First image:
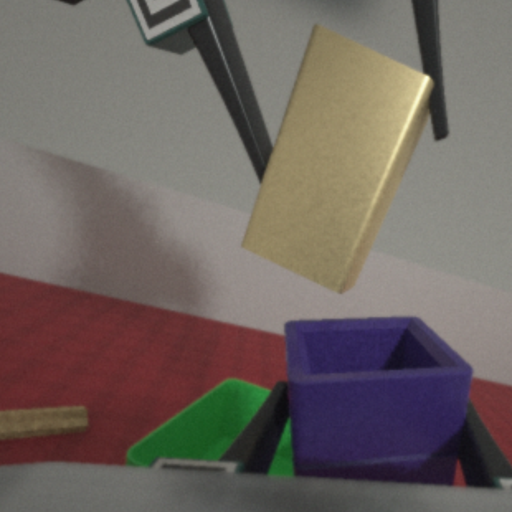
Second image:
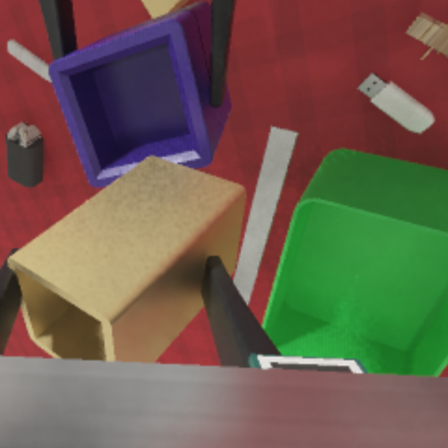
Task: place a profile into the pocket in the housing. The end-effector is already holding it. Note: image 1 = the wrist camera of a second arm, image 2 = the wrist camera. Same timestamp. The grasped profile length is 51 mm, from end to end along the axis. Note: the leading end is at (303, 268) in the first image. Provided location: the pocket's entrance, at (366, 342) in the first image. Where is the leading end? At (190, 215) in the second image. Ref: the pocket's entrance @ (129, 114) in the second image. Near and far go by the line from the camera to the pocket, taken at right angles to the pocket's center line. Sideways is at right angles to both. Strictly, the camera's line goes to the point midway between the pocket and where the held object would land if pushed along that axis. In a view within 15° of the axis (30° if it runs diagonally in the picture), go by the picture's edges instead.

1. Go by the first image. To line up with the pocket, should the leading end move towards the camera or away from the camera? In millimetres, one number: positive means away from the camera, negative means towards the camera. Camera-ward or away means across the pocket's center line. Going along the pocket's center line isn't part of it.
-26.7

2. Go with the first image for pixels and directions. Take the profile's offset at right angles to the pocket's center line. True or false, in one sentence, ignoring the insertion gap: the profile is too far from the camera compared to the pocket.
True, it is too far from the camera.

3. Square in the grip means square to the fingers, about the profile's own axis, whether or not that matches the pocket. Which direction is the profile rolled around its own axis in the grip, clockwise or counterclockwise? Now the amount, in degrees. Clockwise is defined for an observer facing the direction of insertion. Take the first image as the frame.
counterclockwise, 6°

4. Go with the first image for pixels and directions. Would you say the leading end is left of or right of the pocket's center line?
left

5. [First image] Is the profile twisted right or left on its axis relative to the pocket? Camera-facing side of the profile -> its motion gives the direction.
left

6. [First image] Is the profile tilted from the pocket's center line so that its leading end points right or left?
left

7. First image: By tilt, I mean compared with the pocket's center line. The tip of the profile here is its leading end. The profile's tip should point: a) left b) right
b

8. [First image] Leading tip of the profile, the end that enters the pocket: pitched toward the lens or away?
Toward the lens
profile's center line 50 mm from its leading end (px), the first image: (375, 84)
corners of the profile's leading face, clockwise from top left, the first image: (237, 245), (274, 247), (355, 286), (340, 294)
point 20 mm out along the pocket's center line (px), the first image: (370, 261)
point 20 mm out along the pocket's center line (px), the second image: (107, 137)
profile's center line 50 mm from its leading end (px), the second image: (67, 327)
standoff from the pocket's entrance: 13.2 mm
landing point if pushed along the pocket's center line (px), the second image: (198, 195)
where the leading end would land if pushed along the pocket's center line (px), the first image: (304, 311)

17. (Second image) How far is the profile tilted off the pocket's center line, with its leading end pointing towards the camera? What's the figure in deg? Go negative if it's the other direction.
+18

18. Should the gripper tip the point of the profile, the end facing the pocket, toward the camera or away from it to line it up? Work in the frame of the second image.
Away from it
